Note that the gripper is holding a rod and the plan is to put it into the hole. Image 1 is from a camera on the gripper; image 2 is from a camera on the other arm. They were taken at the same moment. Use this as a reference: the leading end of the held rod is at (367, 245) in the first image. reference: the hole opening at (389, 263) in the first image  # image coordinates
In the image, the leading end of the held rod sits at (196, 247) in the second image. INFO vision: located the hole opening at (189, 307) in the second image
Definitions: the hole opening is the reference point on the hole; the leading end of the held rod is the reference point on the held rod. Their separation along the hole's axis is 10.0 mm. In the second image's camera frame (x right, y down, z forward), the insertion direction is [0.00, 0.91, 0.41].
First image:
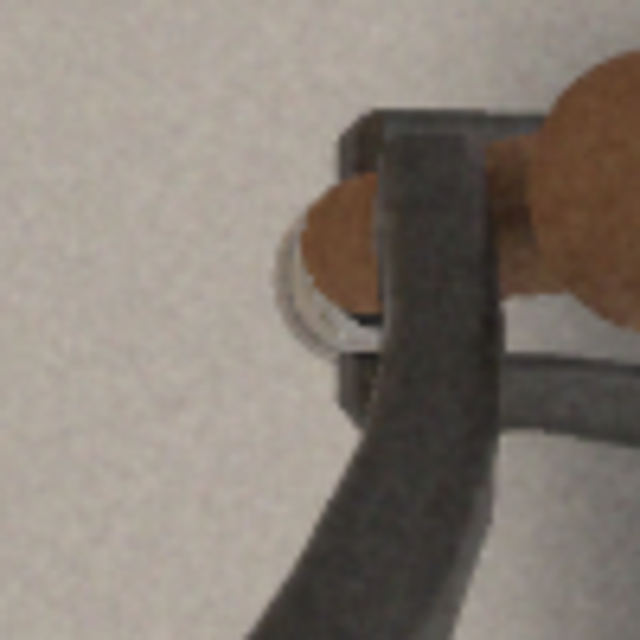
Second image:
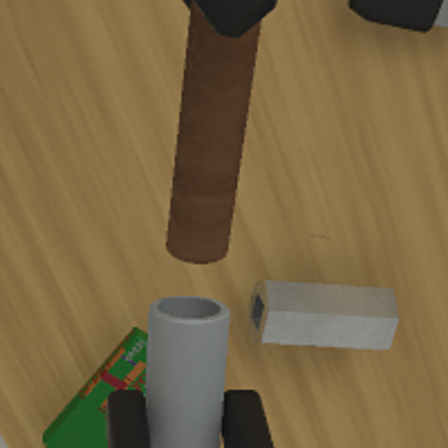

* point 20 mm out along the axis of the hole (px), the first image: (405, 254)
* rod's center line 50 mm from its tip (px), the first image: (628, 198)
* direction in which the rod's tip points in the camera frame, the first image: [-0.24, 0.07, 0.97]
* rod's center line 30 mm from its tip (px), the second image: (217, 79)
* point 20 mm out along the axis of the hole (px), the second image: (195, 192)
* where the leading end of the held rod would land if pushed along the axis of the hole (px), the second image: (193, 303)
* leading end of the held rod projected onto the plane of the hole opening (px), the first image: (361, 250)
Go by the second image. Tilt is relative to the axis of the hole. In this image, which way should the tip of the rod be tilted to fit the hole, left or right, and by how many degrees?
Right, 3 degrees
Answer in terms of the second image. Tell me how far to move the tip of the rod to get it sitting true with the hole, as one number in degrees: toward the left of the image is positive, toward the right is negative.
-3°
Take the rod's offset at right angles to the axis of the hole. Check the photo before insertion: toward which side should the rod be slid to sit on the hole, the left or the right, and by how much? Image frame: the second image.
The left, 1 mm
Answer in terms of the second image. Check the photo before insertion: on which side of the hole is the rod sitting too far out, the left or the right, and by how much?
The right, 1 mm
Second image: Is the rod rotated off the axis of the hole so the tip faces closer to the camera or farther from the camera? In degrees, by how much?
farther, 15 deg
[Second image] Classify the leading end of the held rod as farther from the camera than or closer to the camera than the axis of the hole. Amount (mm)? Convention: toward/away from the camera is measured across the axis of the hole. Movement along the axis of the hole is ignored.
farther, 2 mm
